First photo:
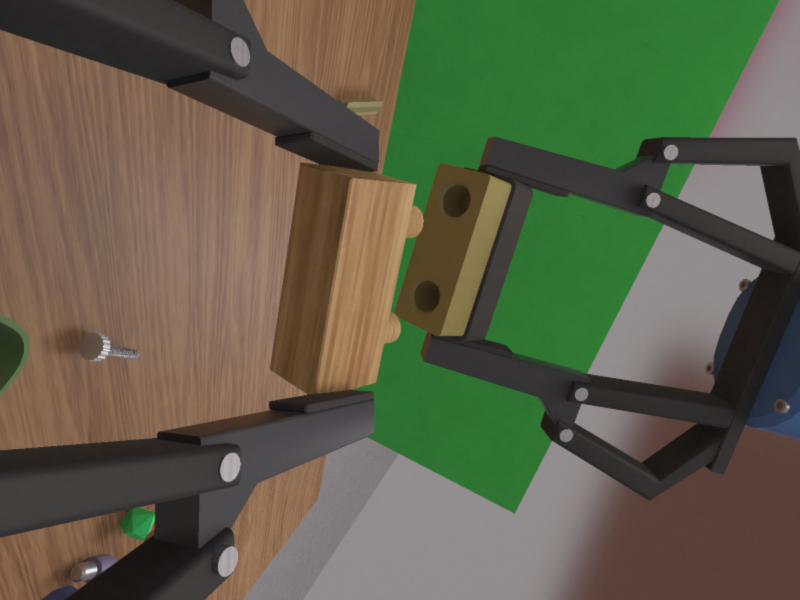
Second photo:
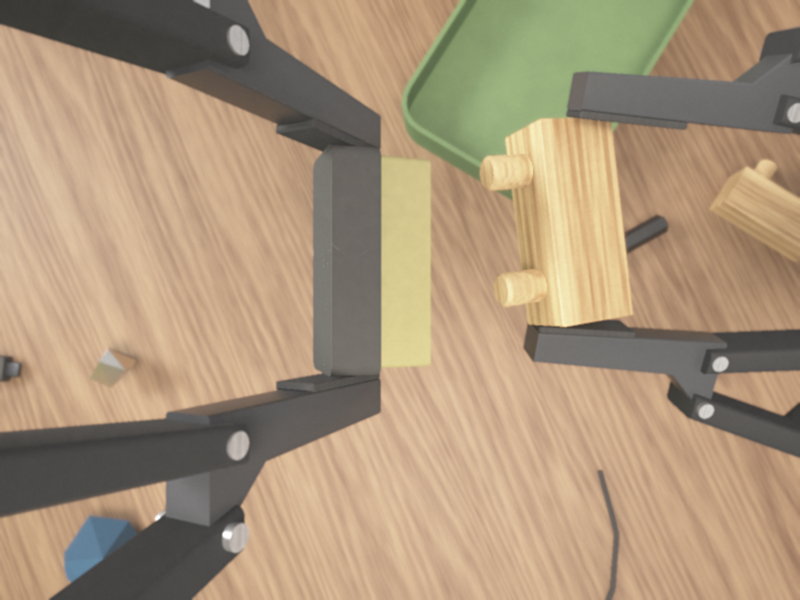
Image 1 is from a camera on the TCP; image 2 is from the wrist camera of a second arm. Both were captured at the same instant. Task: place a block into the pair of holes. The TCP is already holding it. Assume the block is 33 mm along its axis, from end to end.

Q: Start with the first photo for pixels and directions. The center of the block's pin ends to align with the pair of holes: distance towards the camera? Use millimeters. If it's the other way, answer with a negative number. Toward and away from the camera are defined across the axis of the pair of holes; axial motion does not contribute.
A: -2.9
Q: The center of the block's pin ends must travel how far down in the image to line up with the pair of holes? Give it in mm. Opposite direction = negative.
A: -9.1
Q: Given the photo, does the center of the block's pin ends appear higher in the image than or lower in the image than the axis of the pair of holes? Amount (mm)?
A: 9.1 mm lower
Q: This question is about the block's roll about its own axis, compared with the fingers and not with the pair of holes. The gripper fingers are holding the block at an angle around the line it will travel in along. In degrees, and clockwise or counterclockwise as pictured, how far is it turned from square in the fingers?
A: 19.9 degrees, clockwise
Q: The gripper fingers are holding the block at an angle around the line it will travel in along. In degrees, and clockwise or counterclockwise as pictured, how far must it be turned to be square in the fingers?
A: 19.9 degrees, counterclockwise
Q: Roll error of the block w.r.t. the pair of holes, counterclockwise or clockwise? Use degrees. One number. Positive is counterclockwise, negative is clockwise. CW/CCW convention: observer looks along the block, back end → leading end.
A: 0.1
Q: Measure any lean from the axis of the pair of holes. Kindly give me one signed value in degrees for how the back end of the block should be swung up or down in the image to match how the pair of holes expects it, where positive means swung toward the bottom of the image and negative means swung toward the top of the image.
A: -7.9°
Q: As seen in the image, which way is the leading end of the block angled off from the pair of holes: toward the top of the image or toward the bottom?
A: top
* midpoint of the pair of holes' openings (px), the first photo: (439,249)
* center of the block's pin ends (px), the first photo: (400,275)
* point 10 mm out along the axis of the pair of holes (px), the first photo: (419,245)
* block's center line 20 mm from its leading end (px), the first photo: (347,279)
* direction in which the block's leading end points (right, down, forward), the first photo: [0.64, -0.09, 0.76]
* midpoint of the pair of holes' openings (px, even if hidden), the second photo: (416,265)
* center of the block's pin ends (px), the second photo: (493,232)
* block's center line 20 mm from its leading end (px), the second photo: (560,225)
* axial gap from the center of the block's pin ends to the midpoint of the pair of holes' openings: 19.6 mm
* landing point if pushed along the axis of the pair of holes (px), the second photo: (422,229)
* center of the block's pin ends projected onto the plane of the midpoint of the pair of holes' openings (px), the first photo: (442,280)
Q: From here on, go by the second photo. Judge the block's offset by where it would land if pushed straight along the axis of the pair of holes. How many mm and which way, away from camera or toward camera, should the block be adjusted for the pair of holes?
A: 3.5 mm away from the camera.
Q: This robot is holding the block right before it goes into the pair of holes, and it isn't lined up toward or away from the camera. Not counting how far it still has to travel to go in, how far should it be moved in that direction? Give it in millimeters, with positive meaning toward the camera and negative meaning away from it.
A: -3.5 mm
